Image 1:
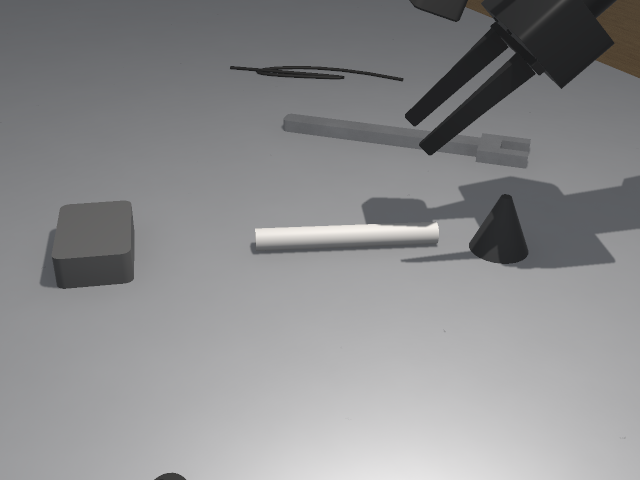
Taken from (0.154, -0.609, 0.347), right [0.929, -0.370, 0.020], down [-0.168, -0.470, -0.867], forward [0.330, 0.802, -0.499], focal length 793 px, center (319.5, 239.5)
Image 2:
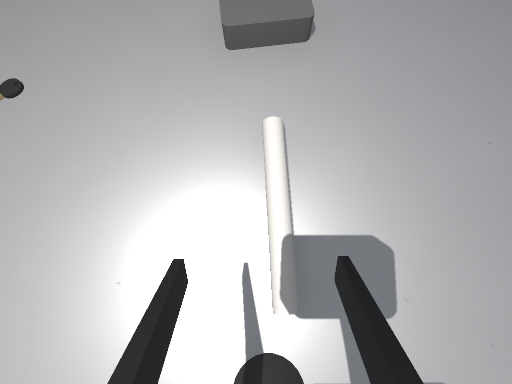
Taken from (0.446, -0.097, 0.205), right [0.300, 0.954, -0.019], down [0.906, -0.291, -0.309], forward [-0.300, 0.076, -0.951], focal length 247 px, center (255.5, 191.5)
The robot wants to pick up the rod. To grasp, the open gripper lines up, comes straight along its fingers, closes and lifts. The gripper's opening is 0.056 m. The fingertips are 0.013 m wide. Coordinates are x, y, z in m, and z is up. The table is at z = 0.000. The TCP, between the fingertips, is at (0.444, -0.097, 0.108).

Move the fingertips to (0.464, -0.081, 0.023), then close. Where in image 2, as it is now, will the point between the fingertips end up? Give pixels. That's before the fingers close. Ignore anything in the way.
(292, 290)

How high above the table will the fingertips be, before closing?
0.023 m

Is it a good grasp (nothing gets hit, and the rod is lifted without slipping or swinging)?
No

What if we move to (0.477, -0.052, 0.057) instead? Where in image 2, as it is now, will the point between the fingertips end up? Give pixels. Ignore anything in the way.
(358, 302)

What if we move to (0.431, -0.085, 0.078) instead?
(276, 235)

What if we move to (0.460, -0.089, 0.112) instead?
(298, 306)

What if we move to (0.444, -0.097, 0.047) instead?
(260, 269)
